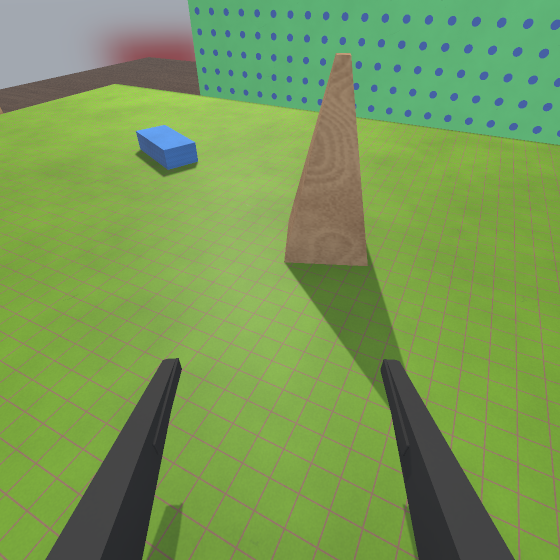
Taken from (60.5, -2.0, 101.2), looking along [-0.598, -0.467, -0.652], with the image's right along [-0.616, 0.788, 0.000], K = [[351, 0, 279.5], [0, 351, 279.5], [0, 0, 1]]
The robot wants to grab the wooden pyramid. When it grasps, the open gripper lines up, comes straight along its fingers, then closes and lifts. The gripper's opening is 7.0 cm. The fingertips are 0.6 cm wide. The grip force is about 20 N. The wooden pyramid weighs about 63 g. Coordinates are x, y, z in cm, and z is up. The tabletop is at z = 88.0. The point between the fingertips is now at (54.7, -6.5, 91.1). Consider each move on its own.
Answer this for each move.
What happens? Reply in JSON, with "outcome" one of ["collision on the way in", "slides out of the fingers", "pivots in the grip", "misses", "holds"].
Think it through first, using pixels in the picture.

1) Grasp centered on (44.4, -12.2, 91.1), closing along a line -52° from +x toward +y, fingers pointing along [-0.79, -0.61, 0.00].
Open fingertips: (253, 200) and (370, 201)
Their height above the table: 3.1 cm
Way in: clear.
The fingers overlap it by 1.6 cm from their tips.
Width at the pads: 4.0 cm
Once gripped, the pads press on it about 15° from head-on.
Weight: about 63 g
Center of mass: (328, 199)
The pads can hold that.
Answer: {"outcome": "holds"}

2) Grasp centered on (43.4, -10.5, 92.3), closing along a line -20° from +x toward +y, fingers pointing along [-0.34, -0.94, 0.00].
Open fingertips: (296, 200) and (391, 171)
Their height above the table: 4.3 cm
Way in: clear.
The fingers overlap it by 1.3 cm from their tips.
They meet a corner or a slope.
That's too steep for friction to hold.
Answer: {"outcome": "slides out of the fingers"}

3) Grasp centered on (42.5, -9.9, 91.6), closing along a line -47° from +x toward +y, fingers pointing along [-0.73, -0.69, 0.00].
Open fingertips: (303, 196) and (419, 191)
Their height above the table: 3.6 cm
Way in: a finger hits the wooden pyramid at (305, 210).
Answer: {"outcome": "collision on the way in"}

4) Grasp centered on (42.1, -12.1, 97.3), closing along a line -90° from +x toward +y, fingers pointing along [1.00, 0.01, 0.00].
Open fingertips: (289, 69) and (408, 87)
Their height above the table: 9.3 cm
Way in: clear.
Between the pads: nothing. They close 0.4 cm short of it.
Answer: {"outcome": "misses"}
